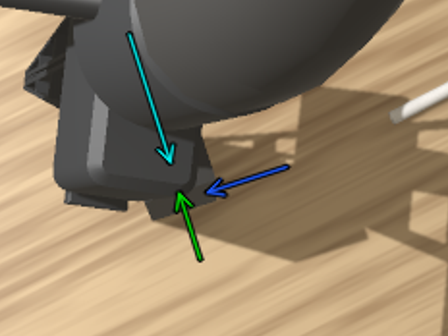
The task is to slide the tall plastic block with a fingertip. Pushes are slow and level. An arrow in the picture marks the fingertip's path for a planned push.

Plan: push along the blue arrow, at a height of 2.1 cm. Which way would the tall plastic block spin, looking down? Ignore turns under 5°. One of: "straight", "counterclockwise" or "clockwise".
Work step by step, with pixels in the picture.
The push goes from (287, 166) to (207, 192).
In the picture, it goes mostly left.
The center of mass is at (172, 172). Projected to the push's height, it's at (174, 179).
The push's line passes below the center of mass.
Pushing left, below the center of mass, turns it clockwise.
Answer: clockwise
